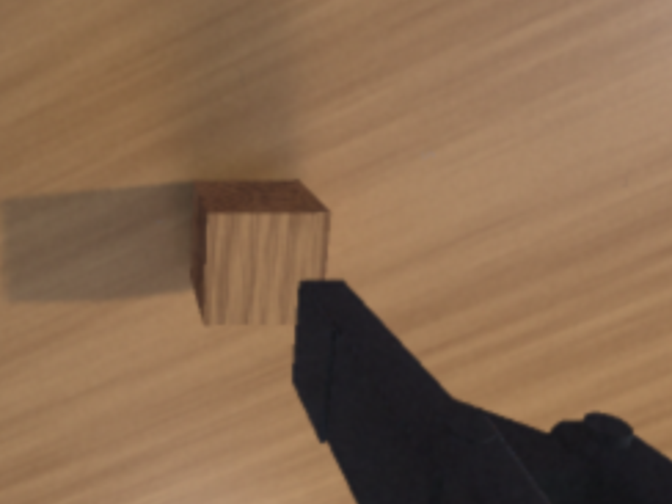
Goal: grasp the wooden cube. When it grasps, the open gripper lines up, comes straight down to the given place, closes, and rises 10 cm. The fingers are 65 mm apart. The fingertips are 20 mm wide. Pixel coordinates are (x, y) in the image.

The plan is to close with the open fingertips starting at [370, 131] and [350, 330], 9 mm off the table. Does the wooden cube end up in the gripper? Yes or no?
No
